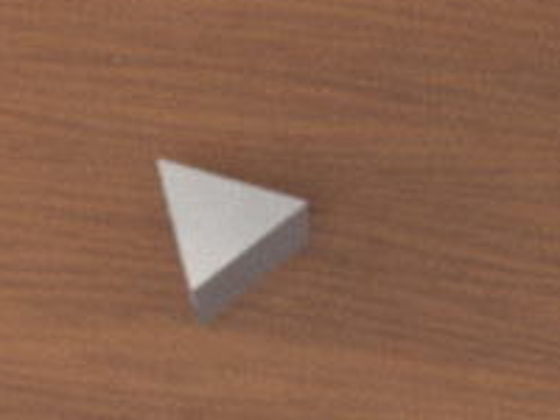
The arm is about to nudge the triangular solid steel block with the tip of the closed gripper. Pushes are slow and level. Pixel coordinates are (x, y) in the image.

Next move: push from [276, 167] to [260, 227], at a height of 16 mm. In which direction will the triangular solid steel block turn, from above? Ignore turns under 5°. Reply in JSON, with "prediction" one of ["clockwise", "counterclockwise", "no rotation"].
{"prediction": "clockwise"}
